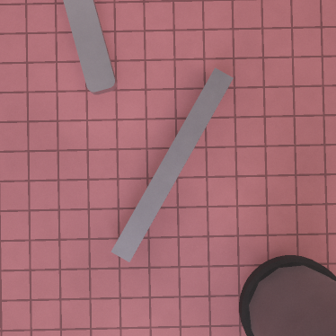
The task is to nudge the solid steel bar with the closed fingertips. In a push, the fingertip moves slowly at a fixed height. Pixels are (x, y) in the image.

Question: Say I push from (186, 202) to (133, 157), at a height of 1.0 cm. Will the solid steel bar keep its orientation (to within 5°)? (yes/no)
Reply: no
